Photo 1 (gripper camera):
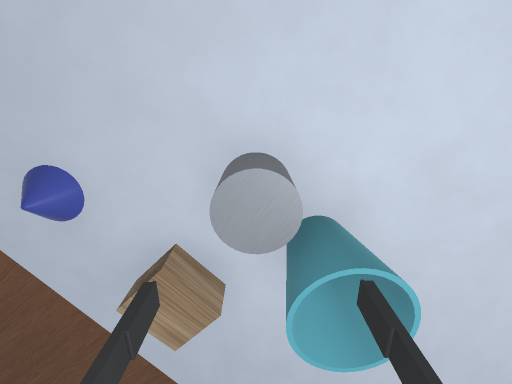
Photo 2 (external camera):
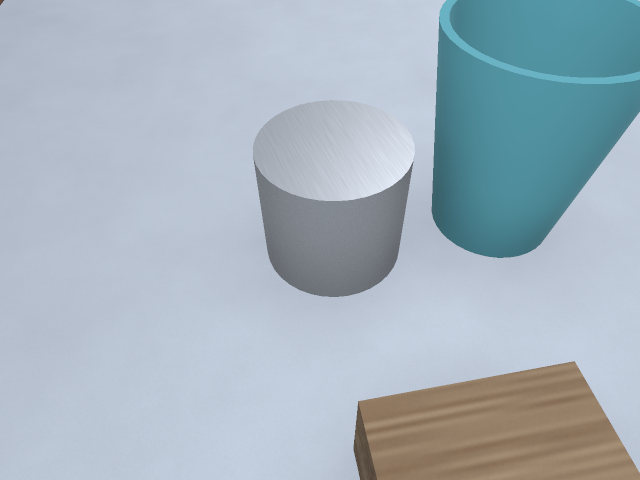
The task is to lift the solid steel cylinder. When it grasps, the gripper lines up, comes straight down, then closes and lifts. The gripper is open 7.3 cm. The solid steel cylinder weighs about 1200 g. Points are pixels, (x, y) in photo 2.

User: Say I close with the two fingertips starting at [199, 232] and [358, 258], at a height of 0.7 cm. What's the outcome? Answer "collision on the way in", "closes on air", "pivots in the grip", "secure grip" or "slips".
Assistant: collision on the way in
